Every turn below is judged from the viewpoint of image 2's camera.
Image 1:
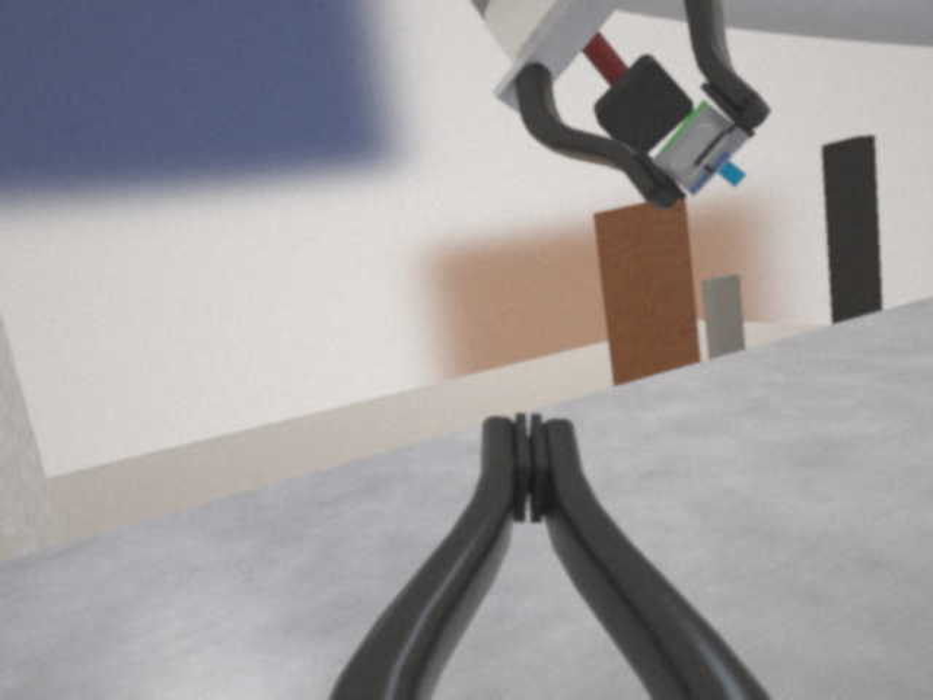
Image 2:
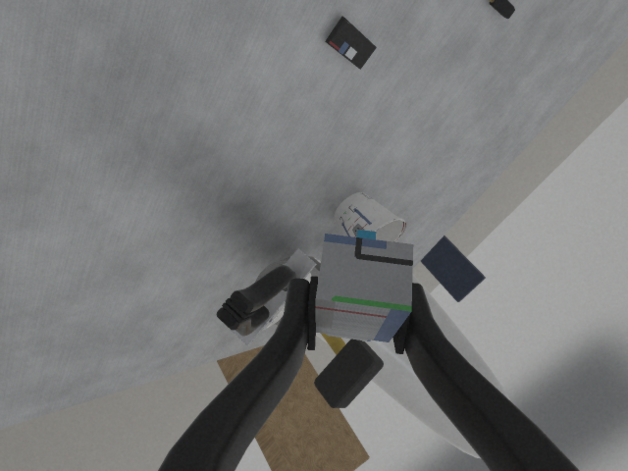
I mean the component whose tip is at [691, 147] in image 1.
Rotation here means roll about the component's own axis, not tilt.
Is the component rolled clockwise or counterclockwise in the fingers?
clockwise
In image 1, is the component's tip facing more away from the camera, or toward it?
toward
